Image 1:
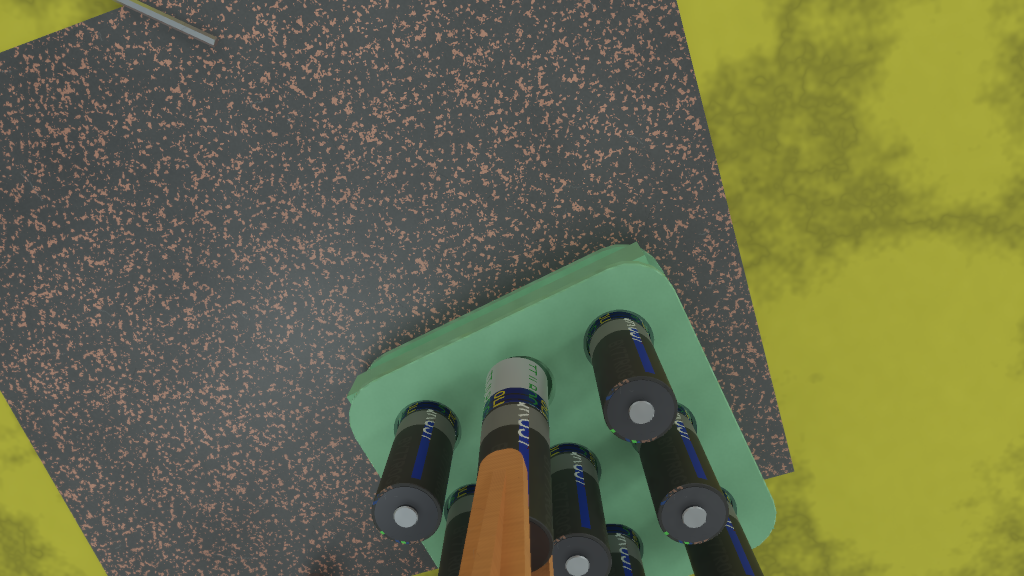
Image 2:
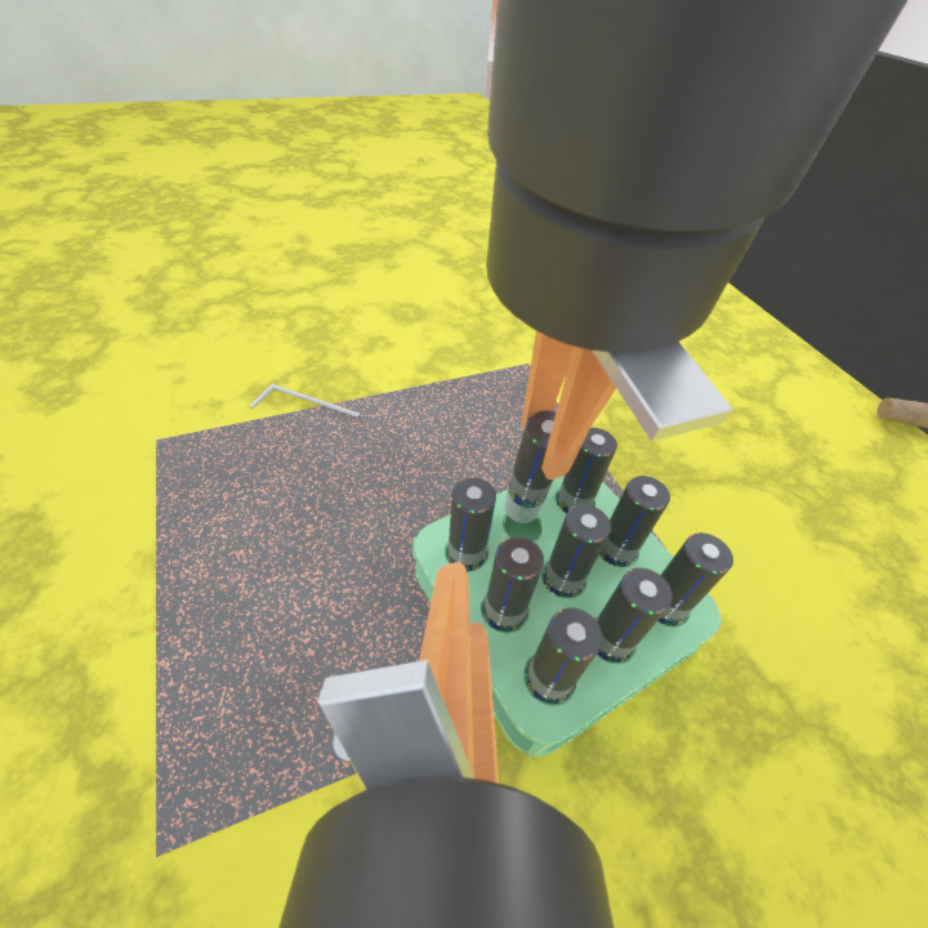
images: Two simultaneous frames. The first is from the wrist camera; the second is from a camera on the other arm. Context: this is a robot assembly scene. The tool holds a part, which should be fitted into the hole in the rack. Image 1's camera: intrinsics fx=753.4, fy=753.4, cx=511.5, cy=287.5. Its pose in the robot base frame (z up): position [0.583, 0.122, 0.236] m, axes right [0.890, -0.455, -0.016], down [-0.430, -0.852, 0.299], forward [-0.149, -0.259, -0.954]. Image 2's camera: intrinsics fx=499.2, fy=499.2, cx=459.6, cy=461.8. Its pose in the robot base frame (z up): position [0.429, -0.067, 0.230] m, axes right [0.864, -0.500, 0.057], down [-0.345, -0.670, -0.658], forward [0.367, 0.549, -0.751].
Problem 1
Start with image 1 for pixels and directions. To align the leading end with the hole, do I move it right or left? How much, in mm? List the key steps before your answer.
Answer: Leading end at [516, 383], hole at [521, 387]
Gap along the axis ≈ 8.1 mm
Pushed straight in, it lands at [517, 372]
Its miss has a component of 4.4 px left
Scale that way ≈ 3.25 px/mm
Offset = 4.4 / 3.25 = 1.4 mm
Final answer: Right, 1.4 mm

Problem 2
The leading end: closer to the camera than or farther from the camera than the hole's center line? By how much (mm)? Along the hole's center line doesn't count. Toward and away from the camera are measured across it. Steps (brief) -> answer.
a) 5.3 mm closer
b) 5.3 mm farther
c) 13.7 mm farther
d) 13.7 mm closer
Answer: Image 1: leading end at [516, 383], hole at [521, 387]
Image 2: leading end at [522, 506], hole at [523, 524]
Let g be the gap along the axis, d the offset away from image 1's camera, and s the offset to the right in image 1
s ≈ -1.3 mm
In image 1 it looks -1.4 mm out along the axis: 0.42 g + 0.91 d + 0.01 s = -1.4
In image 2 it looks 8.4 mm out along the axis: 0.58 g - 0.77 d + 0.27 s = 8.4
Solving: g = 8.1 mm, d = -5.3 mm
Final answer: a

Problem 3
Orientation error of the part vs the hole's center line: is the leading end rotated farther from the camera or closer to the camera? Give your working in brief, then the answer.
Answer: If it were straight, the part would be seen about 25° from end-on
It's seen about 33° from end-on
Its tail end leans 33 - 25 = 8° farther from the camera, so its leading end points closer to the camera
Final answer: Closer
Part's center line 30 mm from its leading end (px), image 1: [515, 446]
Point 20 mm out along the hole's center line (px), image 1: [520, 417]
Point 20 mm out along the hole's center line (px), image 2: [530, 500]
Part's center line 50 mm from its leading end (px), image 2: [541, 450]
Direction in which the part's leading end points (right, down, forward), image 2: [-0.06, 0.54, 0.84]
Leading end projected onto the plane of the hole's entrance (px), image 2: [519, 516]

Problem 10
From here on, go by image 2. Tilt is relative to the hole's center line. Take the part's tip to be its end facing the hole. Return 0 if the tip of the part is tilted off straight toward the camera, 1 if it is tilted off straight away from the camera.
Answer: 1

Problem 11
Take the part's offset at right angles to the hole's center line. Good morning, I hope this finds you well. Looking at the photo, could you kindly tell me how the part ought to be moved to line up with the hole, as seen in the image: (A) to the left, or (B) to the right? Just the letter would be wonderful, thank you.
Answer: B

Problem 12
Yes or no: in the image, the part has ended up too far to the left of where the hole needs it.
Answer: Yes
